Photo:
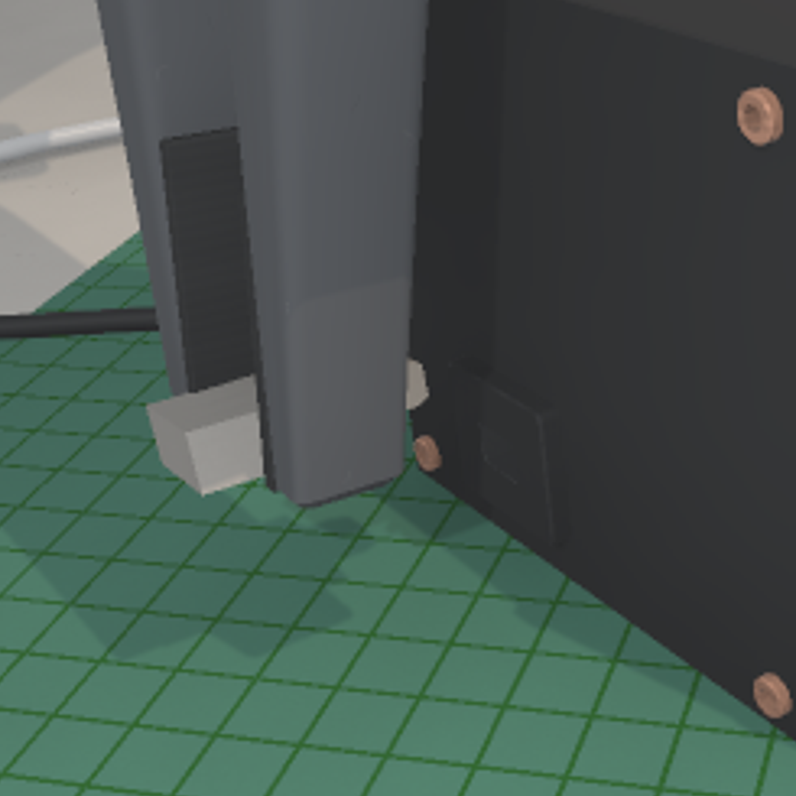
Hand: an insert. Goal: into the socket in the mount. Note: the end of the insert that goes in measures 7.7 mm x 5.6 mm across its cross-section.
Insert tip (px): (415, 375)
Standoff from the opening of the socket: 7.7 mm
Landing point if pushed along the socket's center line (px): (466, 356)
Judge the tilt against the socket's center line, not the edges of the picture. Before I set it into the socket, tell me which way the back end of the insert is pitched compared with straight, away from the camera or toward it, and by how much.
Away from the camera by 4°
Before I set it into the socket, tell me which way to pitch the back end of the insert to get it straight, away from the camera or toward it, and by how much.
Toward the camera by 4°
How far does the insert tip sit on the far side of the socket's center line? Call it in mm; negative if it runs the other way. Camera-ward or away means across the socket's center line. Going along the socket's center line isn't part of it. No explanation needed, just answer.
-2.0
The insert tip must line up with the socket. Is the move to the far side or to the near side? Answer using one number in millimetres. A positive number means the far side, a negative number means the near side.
2.0
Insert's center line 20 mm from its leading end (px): (266, 420)
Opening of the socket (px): (498, 453)
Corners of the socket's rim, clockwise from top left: (480, 423), (513, 445), (517, 483), (484, 461)
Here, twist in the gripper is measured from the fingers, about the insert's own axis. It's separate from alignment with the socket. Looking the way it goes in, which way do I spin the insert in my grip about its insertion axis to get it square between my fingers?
Clockwise
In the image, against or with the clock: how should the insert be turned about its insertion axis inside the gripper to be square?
with the clock
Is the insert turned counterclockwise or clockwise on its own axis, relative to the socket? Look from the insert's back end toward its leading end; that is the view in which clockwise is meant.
Counterclockwise
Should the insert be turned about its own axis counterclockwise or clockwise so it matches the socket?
Clockwise
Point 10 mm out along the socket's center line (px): (433, 480)
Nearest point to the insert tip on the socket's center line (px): (448, 474)
